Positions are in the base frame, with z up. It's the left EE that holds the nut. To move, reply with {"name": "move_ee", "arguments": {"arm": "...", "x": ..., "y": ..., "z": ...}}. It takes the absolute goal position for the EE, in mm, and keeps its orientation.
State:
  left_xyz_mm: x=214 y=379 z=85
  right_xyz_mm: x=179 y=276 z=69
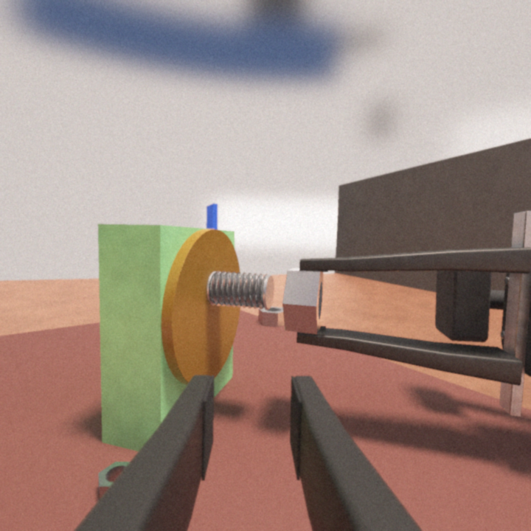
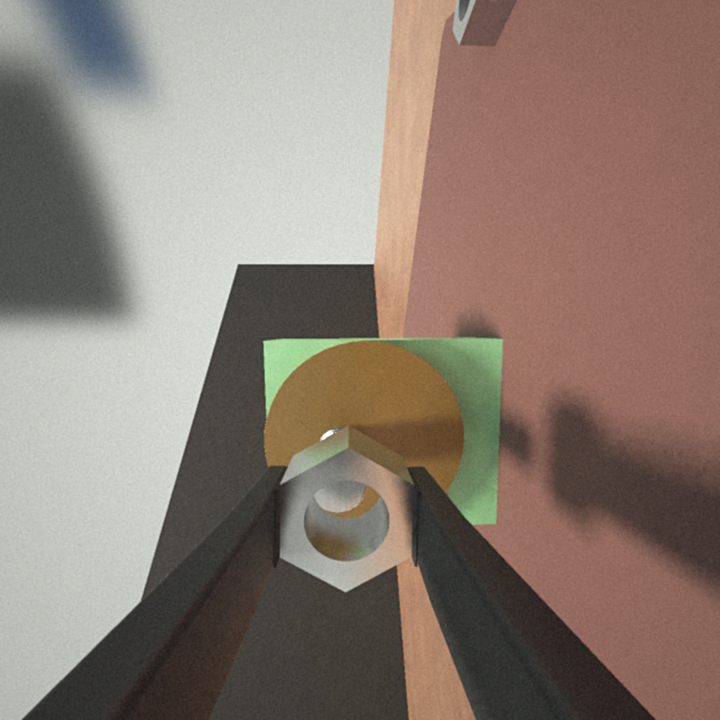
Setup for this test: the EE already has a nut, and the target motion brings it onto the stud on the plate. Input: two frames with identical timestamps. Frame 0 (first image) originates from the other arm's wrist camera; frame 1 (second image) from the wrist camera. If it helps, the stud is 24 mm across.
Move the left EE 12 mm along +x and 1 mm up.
{"name": "move_ee", "arguments": {"arm": "left", "x": 226, "y": 379, "z": 86}}
